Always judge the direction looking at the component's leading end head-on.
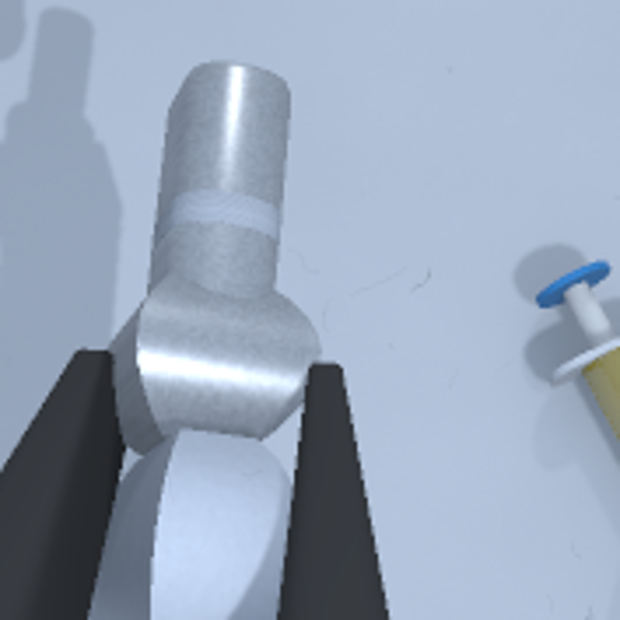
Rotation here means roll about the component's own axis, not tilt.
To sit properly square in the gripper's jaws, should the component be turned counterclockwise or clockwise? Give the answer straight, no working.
Clockwise
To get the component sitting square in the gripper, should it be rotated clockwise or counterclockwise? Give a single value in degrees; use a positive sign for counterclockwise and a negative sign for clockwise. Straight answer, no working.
-22.7
